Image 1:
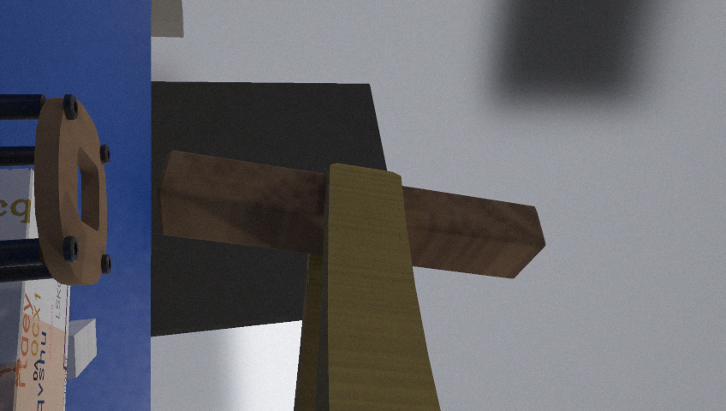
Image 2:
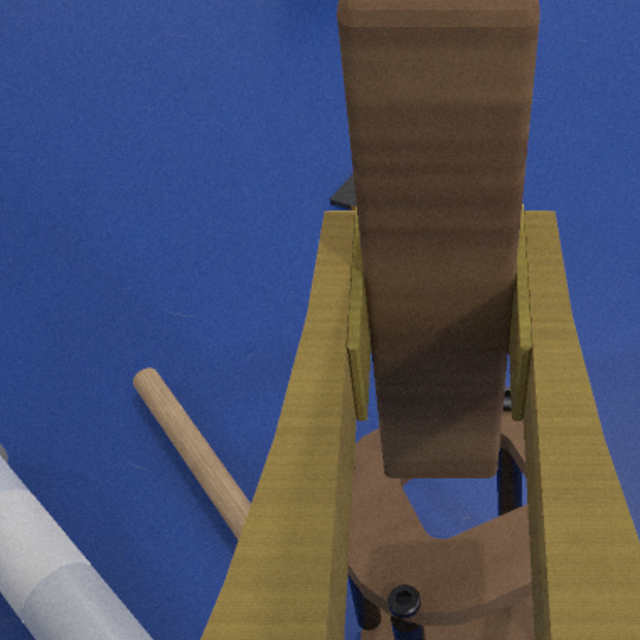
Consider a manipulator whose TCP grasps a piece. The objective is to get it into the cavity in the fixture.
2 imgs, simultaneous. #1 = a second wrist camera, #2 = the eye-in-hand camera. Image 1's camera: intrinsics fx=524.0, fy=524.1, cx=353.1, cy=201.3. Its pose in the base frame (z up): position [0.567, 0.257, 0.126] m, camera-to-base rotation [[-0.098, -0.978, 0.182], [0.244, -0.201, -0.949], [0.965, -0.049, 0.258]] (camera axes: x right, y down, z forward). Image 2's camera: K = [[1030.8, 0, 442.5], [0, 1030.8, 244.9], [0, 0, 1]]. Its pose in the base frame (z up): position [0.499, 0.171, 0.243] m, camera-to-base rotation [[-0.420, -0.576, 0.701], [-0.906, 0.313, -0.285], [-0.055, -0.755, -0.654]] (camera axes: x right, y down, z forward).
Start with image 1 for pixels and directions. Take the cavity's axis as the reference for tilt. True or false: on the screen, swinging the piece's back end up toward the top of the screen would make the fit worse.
False
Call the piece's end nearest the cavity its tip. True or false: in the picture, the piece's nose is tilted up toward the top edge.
True
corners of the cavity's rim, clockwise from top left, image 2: (393, 471), (501, 427), (546, 495), (432, 545)
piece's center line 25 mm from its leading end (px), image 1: (274, 208)
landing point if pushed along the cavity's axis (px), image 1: (83, 196)
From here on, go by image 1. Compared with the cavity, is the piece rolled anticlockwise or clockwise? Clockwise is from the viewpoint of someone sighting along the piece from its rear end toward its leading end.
clockwise
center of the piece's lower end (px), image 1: (163, 192)
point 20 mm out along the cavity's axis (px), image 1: (181, 187)
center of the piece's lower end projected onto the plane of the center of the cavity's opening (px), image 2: (446, 505)
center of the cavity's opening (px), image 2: (469, 483)
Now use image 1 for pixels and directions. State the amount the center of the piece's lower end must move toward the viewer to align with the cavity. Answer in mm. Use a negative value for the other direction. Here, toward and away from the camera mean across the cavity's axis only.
-6
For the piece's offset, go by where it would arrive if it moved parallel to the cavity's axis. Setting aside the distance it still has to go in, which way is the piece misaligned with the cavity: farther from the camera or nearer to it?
Nearer
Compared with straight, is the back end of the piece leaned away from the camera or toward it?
Toward the camera
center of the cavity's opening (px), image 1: (89, 191)
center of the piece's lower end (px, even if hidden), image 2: (440, 443)
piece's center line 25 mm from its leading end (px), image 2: (440, 359)
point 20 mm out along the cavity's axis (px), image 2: (464, 406)
